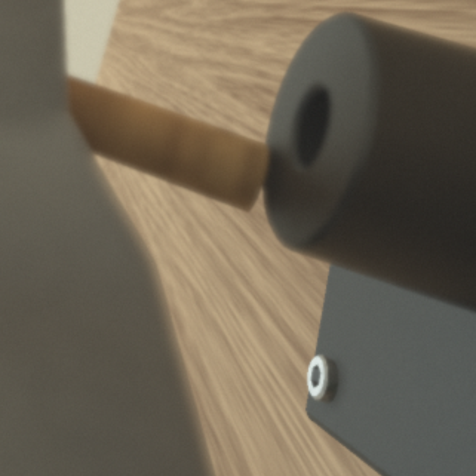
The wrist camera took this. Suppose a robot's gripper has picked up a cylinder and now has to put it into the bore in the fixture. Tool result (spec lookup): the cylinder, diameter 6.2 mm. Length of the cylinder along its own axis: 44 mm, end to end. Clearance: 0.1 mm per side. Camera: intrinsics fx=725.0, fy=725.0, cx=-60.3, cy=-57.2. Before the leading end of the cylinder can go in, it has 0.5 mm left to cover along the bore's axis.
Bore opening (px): (309, 125)
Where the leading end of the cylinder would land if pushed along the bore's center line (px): (261, 179)
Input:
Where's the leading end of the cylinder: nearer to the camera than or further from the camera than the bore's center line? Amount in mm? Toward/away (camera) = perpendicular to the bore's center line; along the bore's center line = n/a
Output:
7.6 mm further
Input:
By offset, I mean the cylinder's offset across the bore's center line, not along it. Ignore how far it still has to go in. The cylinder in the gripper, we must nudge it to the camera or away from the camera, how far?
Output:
To the camera, 7.6 mm.
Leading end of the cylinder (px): (255, 177)
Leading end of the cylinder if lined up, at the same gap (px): (303, 123)
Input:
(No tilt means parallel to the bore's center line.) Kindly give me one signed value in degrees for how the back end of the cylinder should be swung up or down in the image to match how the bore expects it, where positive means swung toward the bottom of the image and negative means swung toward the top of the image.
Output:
+2°
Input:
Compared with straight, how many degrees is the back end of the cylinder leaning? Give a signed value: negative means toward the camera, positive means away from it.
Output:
+6°
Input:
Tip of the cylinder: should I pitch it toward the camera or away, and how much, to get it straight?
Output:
Away, 6°
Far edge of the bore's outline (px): (294, 122)
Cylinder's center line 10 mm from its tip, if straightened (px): (144, 141)
